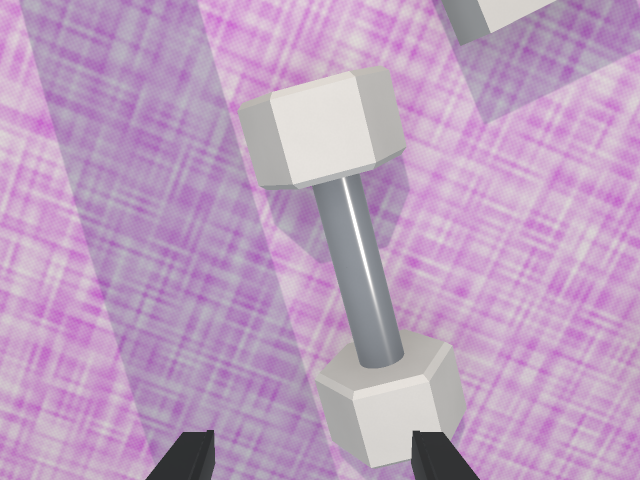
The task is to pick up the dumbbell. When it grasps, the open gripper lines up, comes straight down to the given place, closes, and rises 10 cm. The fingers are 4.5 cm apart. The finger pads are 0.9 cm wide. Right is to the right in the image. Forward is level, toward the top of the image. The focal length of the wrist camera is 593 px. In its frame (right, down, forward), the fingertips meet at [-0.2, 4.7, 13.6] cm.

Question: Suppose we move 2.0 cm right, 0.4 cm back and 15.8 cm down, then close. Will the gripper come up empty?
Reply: Yes.
